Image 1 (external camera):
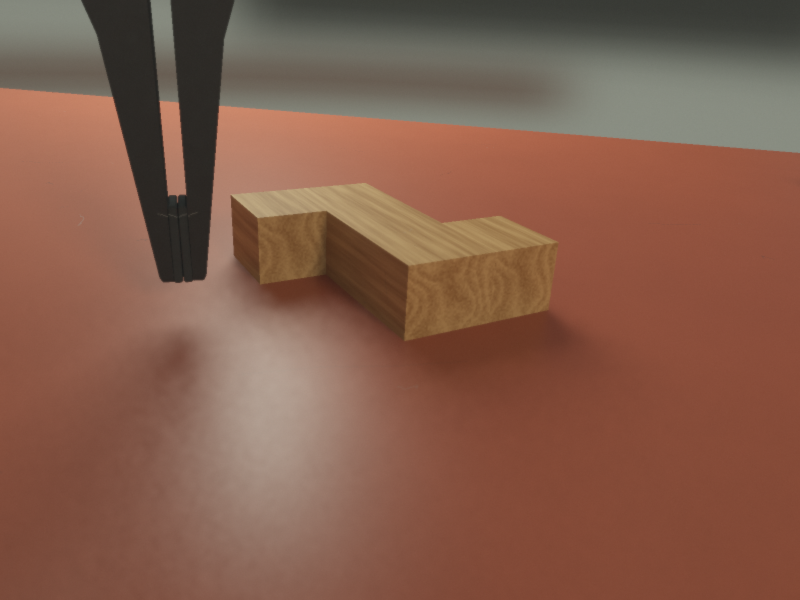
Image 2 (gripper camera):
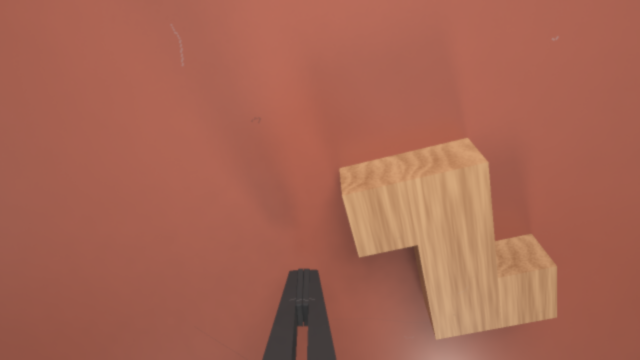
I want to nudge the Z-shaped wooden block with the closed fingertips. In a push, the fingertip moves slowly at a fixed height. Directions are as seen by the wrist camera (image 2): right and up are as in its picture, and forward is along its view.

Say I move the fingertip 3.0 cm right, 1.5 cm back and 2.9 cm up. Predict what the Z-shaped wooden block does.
It slides, and turns clockwise by about 20° (seen from above).

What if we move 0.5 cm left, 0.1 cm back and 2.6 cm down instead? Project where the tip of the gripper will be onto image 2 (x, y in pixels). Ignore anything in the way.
(293, 339)
